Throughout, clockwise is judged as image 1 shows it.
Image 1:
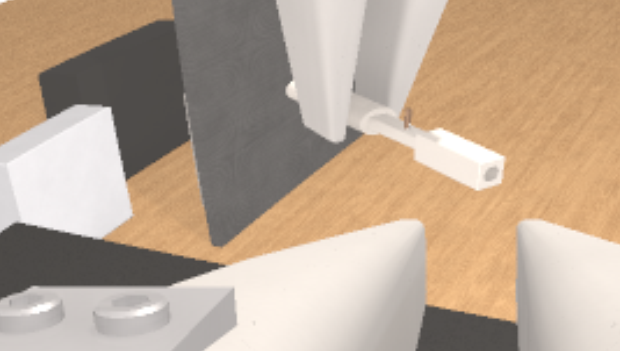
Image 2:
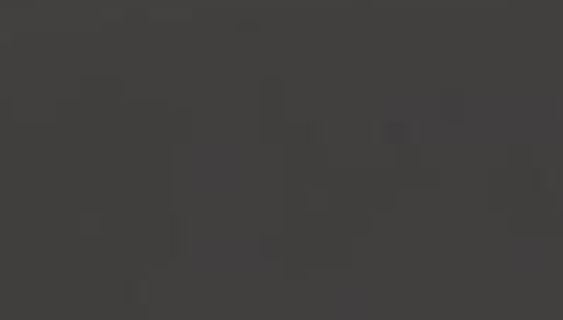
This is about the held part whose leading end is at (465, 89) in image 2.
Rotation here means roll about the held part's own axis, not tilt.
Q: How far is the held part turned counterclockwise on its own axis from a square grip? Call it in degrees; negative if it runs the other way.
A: 0
